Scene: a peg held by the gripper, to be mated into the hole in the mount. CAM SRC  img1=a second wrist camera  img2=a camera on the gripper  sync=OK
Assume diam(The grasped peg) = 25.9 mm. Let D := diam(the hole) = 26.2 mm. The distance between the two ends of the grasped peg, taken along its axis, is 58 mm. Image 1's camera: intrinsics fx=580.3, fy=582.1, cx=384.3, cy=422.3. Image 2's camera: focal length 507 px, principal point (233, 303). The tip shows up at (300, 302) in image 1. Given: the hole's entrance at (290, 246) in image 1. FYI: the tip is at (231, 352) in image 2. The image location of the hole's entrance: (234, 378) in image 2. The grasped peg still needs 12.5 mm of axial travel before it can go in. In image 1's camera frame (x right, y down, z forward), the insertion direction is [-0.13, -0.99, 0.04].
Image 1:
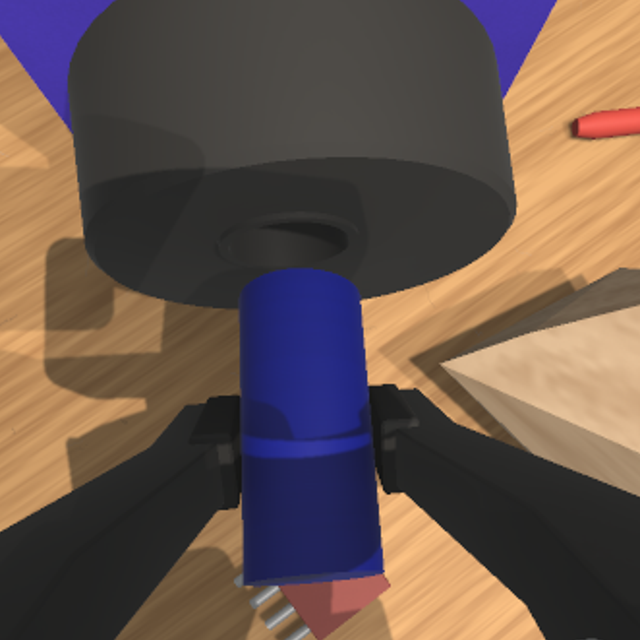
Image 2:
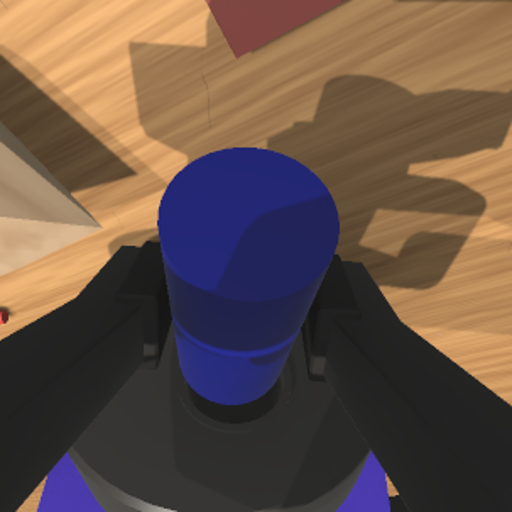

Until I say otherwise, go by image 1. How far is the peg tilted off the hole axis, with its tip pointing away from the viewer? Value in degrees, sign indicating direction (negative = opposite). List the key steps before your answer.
If it were straight, the peg would be seen about 75° from end-on
It's seen about 60° from end-on
Its tail end leans 75 - 60 = 15° toward the viewer, so its tip points away from the viewer
Answer: 15
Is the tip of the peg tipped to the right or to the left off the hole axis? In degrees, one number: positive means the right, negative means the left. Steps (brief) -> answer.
Tip at (300, 302)
50 mm back along its center line: (312, 537)
If it were straight, that would be at (329, 534)
The difference has a component of 16.2 px to the left
At about 5.03 px/mm, that's 16.2 / 5.03 = 3.2 mm
Its tail end leans asin(3.2 / 50) = 4° that way, so its tip points to the right
Answer: 4
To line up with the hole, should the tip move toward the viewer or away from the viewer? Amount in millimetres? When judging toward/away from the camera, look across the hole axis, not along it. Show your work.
Image 1: tip at (300, 302), hole at (290, 246)
Image 2: tip at (231, 352), hole at (234, 378)
Let g be the gap along the axis, d the offset away from image 1's camera, and s the offset to the right in image 1
s ≈ 0.8 mm
In image 1 it looks 11.5 mm out along the axis: 0.94 g + 0.34 d = 11.5
In image 2 it looks 6.2 mm out along the axis: 0.52 g + 0.85 d + 0.04 s = 6.2
Solving: g = 12.3 mm, d = -0.3 mm
Answer: Away, 0.3 mm
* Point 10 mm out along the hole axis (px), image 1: (295, 292)
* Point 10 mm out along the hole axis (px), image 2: (234, 356)
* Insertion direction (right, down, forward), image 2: [0.01, 0.64, 0.77]
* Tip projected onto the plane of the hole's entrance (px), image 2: (231, 379)
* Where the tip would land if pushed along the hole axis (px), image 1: (293, 245)
